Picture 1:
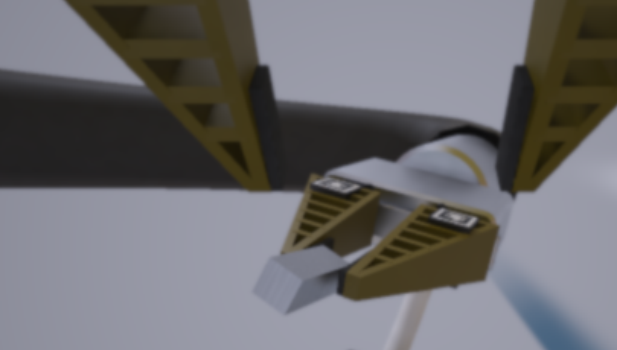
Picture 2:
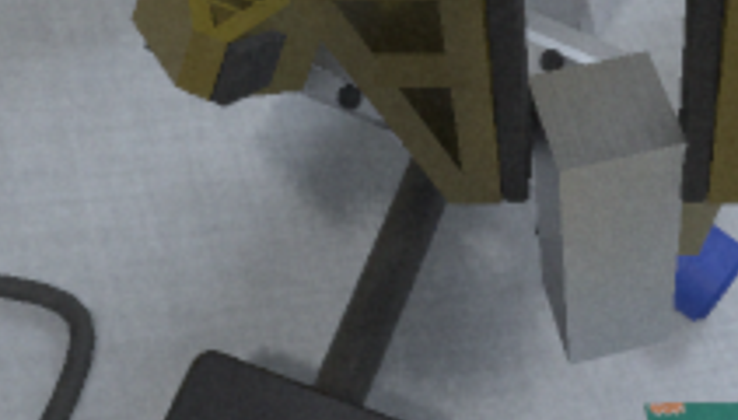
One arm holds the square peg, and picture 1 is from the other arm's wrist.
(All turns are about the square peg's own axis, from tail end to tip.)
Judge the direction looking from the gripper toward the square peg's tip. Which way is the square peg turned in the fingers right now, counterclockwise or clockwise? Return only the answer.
counterclockwise

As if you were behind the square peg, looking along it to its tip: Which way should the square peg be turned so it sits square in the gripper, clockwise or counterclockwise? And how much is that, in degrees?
clockwise, 16°

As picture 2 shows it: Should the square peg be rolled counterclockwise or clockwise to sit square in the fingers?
clockwise

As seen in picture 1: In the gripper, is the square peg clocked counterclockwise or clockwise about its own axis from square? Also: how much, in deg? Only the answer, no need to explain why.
clockwise, 16°
